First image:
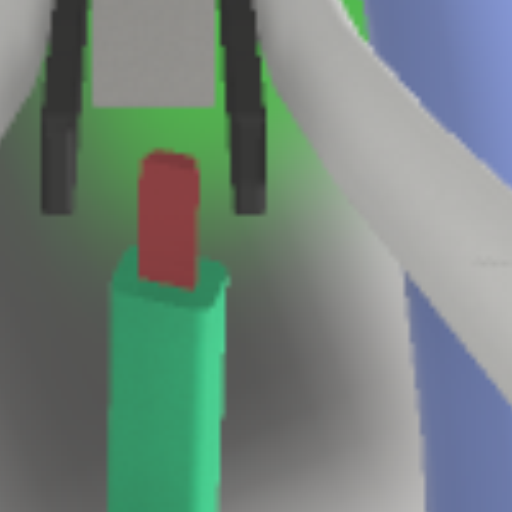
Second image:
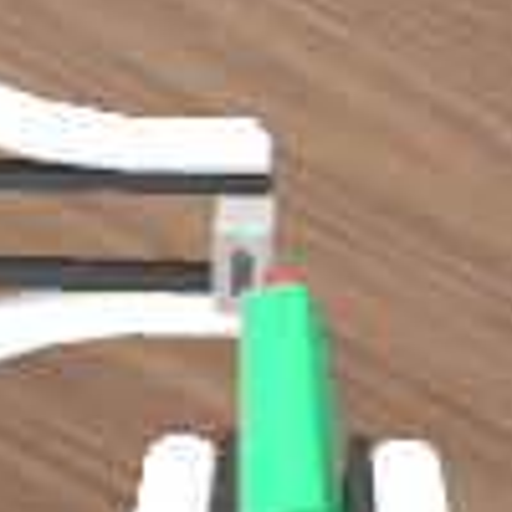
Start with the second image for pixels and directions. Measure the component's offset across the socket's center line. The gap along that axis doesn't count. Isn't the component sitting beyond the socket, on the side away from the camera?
No

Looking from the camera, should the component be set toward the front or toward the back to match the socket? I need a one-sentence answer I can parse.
It should be set toward the back.

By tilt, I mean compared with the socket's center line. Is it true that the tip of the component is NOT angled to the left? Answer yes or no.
no

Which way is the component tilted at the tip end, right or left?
Left

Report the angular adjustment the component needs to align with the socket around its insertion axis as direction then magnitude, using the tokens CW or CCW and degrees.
CW 17

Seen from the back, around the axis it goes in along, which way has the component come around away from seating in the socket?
Counterclockwise

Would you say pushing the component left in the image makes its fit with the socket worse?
No

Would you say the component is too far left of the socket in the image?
No
